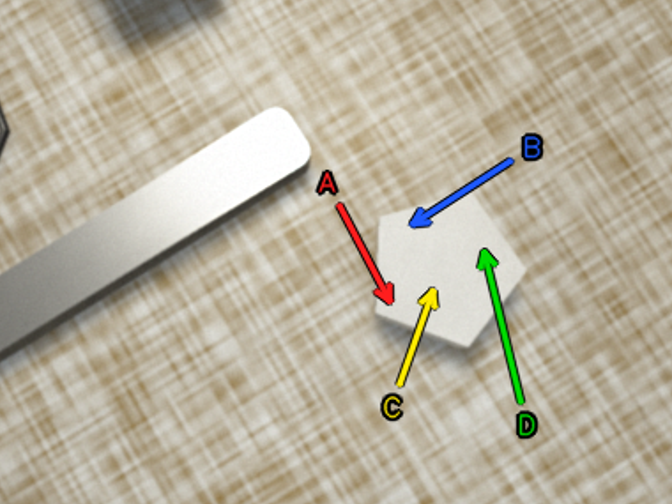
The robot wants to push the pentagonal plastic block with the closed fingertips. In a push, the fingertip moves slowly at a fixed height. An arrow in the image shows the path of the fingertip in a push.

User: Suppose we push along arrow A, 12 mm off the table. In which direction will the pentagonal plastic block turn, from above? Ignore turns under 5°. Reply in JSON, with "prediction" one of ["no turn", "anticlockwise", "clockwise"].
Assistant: {"prediction": "anticlockwise"}
